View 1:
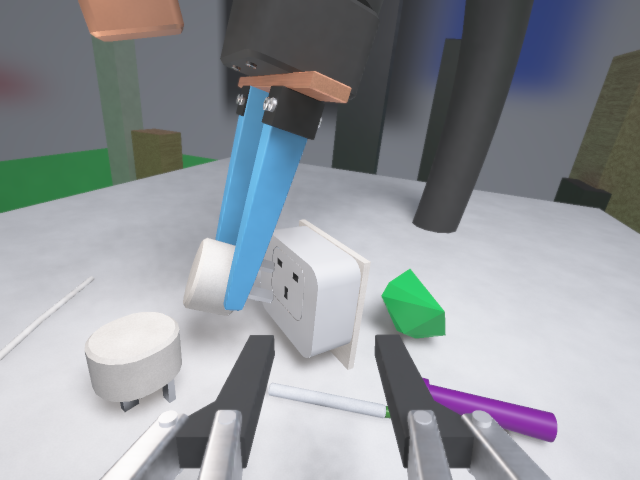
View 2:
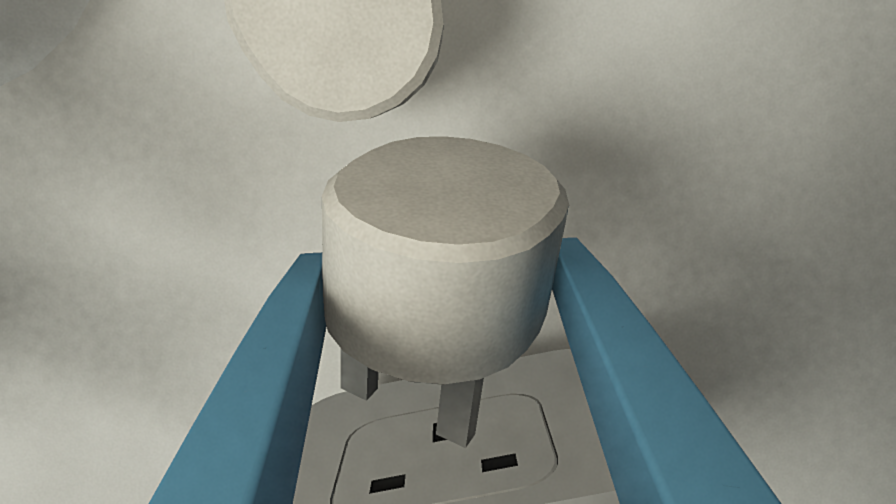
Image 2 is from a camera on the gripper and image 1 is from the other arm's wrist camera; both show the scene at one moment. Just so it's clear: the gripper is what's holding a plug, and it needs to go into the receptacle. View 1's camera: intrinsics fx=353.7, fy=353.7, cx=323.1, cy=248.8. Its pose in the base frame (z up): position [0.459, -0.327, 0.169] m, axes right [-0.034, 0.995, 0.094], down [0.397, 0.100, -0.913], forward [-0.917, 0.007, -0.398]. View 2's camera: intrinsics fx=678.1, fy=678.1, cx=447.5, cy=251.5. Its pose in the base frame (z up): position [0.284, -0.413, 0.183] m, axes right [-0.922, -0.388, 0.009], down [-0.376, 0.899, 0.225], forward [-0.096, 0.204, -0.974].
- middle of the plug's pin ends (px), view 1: (267, 289)
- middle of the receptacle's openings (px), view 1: (286, 282)
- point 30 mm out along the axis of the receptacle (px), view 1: (242, 292)
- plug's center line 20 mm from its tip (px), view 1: (236, 282)
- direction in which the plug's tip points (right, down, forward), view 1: [0.87, 0.27, 0.40]
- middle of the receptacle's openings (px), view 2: (443, 448)
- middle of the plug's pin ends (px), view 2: (430, 384)
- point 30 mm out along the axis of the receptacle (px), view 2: (412, 312)
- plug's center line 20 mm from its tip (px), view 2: (437, 306)
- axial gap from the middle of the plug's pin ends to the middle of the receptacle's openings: 13.5 mm
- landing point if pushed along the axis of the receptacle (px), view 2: (443, 442)
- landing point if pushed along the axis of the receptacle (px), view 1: (286, 285)

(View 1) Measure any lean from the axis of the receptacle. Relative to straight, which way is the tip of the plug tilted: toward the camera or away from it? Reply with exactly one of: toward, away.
toward

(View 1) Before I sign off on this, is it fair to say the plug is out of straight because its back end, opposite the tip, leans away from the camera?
Yes

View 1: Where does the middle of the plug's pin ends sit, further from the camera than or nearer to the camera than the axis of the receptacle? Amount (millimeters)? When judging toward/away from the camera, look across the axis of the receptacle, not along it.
1.3 mm further

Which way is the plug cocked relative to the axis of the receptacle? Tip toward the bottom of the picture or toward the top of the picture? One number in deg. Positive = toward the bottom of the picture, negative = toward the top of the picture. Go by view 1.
25

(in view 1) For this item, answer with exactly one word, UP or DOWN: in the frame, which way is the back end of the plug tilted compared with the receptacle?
UP

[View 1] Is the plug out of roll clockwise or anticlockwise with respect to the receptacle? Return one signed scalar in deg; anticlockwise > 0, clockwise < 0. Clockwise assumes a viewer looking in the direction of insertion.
-30
